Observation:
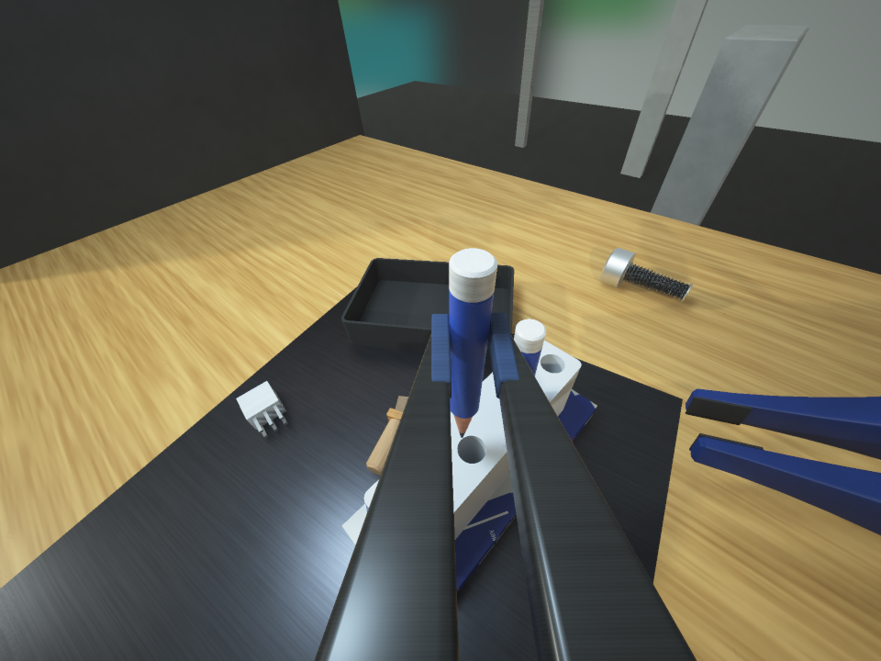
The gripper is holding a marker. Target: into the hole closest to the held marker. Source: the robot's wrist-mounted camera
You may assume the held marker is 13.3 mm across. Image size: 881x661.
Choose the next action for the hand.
Swing the marker's top 2° to the left, pivoting on its lower end. Shift the marker 5.1 mm to the right and 1.2 mm nearer to the camera. Then push it straight in.
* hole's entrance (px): [471, 449]
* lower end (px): [461, 436]
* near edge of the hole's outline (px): [471, 463]
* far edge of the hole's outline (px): [471, 435]
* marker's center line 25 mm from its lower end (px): [463, 411]
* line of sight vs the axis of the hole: 24°
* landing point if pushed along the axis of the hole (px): [462, 446]
